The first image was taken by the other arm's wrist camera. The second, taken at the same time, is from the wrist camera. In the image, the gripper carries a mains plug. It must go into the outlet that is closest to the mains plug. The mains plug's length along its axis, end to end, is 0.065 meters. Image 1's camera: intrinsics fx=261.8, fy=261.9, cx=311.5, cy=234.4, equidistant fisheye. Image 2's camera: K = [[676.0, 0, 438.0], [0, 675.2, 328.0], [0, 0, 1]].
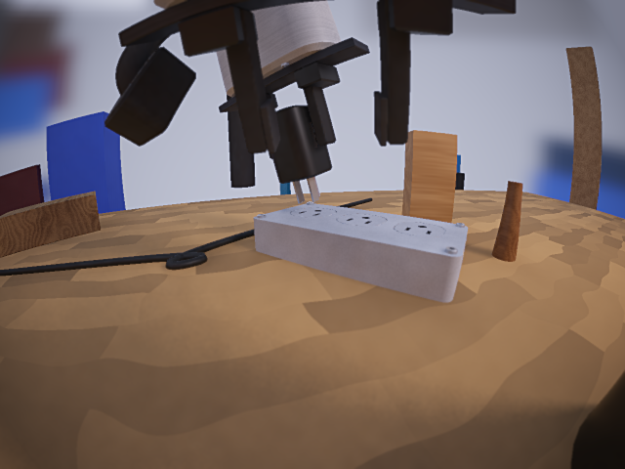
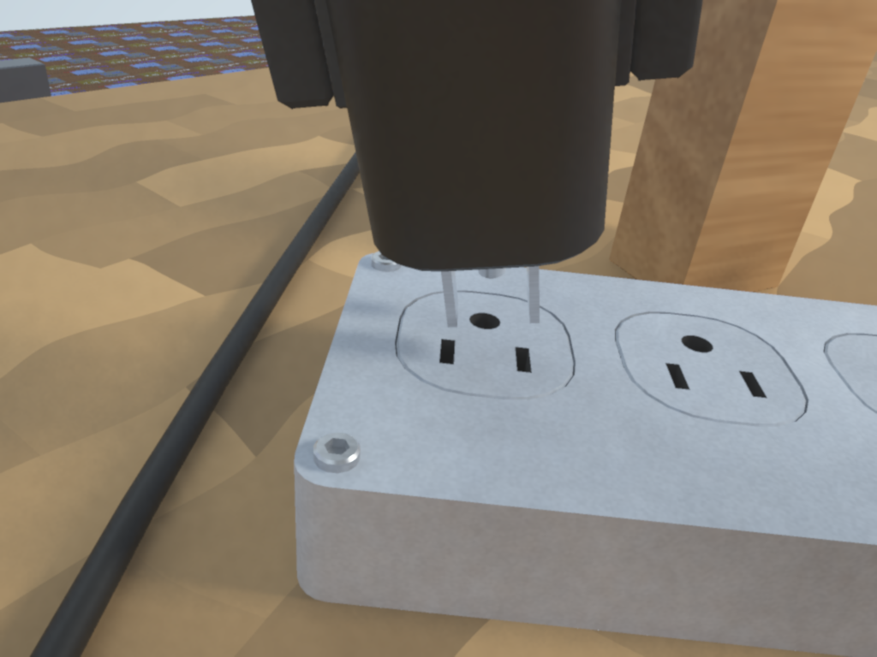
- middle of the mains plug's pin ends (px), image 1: (312, 199)
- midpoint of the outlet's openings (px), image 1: (313, 212)
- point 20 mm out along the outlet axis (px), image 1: (313, 184)
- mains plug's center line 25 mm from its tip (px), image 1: (303, 165)
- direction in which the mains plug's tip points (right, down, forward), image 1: [0.25, 0.92, 0.31]
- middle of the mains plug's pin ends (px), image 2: (492, 293)
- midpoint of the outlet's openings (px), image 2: (485, 338)
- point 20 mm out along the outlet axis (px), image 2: (501, 233)
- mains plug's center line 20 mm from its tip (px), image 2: (485, 186)
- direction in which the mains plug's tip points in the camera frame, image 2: [0.10, 0.74, 0.66]
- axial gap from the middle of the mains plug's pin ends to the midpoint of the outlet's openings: 9.4 mm
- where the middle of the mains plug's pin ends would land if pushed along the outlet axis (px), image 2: (484, 341)
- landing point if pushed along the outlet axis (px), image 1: (312, 212)

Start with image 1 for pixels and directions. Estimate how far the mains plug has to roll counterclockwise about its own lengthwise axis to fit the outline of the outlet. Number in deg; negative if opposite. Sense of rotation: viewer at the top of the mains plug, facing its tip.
0

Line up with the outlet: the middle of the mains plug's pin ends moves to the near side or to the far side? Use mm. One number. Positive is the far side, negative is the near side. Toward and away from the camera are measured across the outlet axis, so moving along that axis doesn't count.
0.6

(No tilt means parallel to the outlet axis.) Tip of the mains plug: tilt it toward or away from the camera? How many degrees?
Toward, 2°

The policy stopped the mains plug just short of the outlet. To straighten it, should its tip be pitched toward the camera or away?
Its tip should be pitched toward the camera.

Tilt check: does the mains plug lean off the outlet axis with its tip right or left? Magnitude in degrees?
14° right

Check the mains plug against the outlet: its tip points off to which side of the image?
Right

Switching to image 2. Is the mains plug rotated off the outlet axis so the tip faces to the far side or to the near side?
far side

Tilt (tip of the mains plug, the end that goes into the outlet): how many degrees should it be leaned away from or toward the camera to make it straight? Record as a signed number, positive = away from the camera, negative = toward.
-11°
